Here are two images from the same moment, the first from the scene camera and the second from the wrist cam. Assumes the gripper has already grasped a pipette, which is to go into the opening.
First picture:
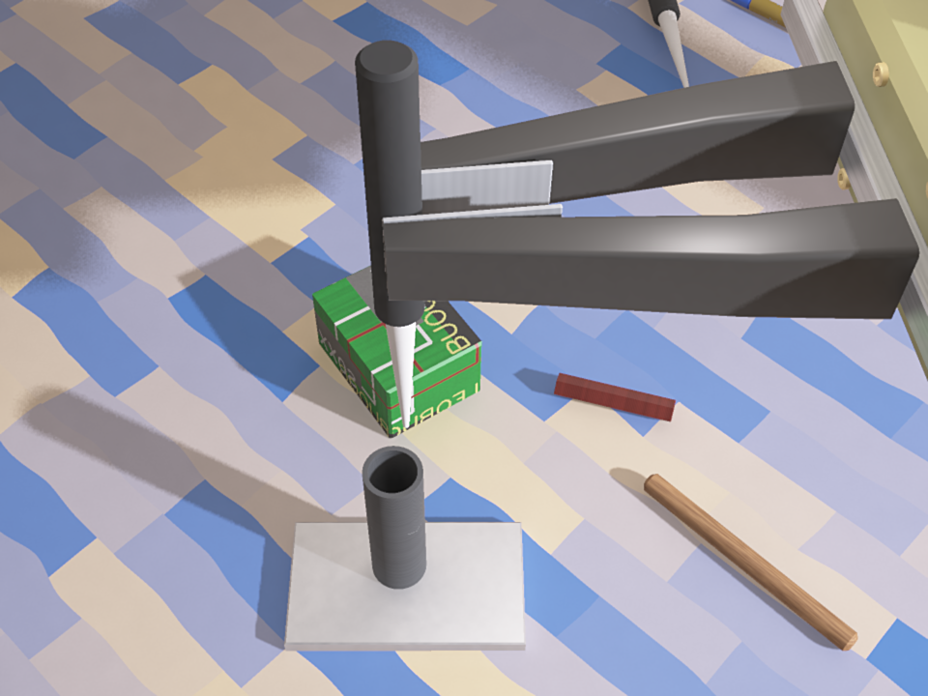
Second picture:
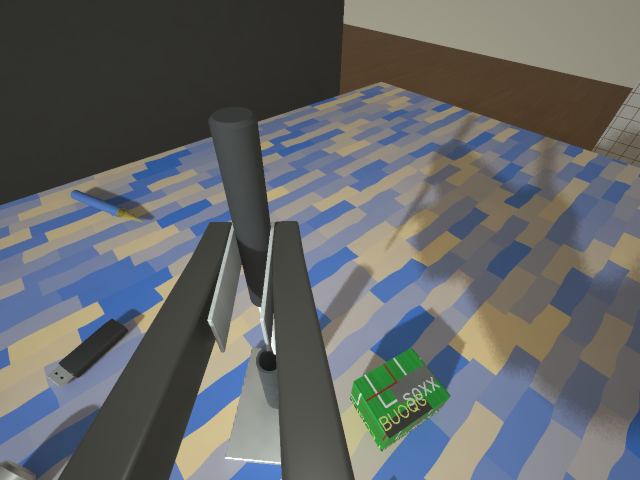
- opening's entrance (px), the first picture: (392, 471)
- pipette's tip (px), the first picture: (405, 425)
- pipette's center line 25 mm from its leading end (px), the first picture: (402, 367)
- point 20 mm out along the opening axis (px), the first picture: (389, 429)
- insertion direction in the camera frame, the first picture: [-0.01, 0.60, 0.80]
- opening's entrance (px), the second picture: (270, 359)
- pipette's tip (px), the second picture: (275, 353)
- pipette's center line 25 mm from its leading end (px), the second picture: (270, 326)
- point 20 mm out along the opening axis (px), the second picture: (266, 340)
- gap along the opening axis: 15.3 mm
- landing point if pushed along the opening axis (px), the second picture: (277, 366)
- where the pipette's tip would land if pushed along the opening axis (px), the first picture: (407, 457)

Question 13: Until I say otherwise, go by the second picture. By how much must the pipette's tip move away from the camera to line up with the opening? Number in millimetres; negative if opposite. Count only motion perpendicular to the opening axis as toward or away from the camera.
5.2

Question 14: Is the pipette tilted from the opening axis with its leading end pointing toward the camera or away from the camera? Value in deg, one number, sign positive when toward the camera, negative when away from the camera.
0
